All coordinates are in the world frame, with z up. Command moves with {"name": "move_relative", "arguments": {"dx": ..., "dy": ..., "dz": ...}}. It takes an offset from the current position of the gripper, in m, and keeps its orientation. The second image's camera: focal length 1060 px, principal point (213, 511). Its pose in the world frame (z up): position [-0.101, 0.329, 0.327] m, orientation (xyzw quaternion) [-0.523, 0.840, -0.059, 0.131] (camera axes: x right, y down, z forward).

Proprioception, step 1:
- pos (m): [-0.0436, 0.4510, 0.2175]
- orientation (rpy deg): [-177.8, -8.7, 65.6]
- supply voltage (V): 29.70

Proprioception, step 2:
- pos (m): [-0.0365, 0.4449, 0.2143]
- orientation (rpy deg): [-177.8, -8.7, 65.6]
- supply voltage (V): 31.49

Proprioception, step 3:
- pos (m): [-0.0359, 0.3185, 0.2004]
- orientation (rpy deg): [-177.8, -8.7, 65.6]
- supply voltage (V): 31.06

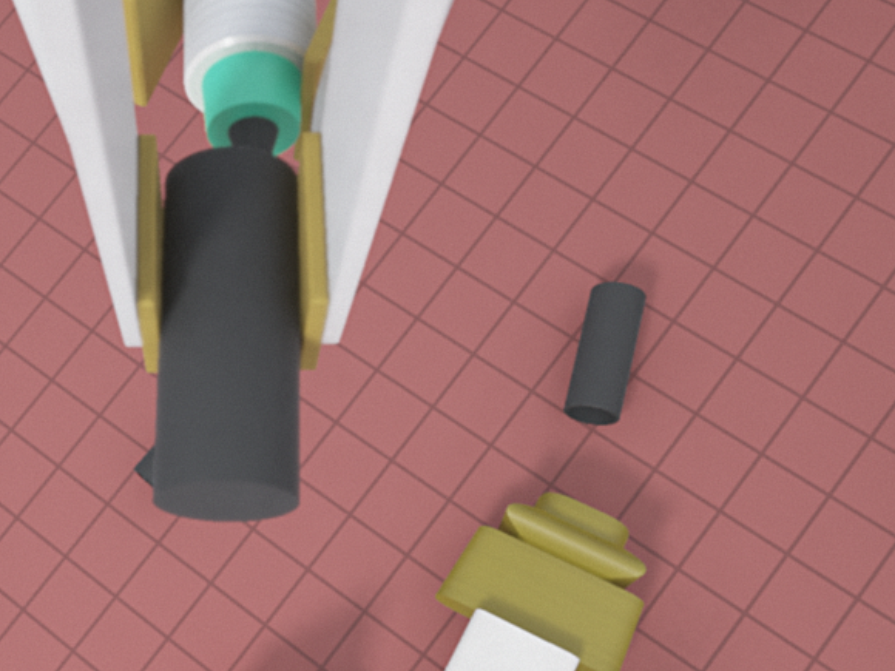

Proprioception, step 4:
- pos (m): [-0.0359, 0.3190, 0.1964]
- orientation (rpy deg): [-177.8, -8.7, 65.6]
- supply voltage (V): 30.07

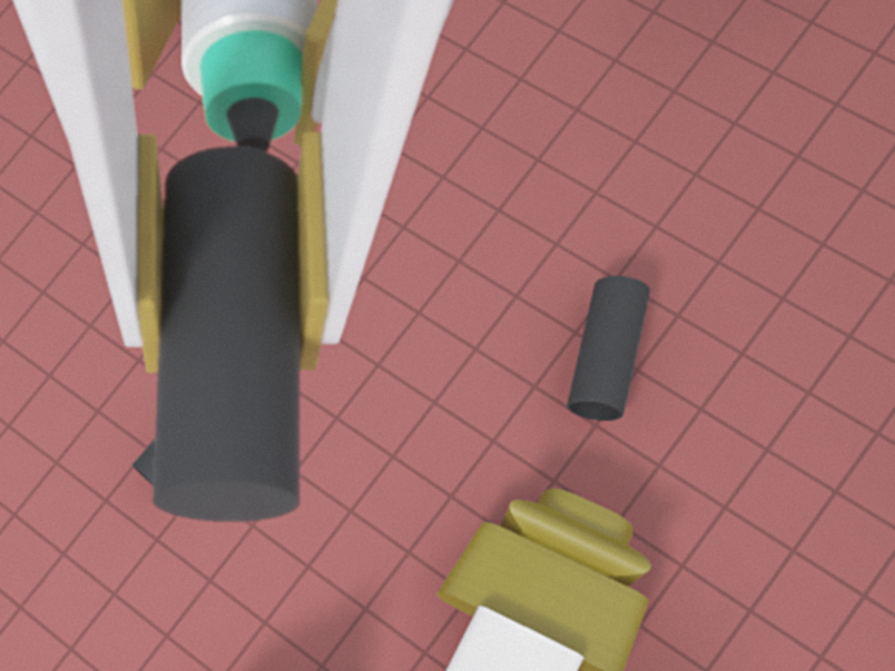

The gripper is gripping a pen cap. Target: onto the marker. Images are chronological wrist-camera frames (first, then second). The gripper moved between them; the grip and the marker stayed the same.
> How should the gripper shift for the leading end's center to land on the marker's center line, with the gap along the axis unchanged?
{"name": "move_relative", "arguments": {"dx": -0.0012, "dy": -0.0022, "dz": -0.0043}}
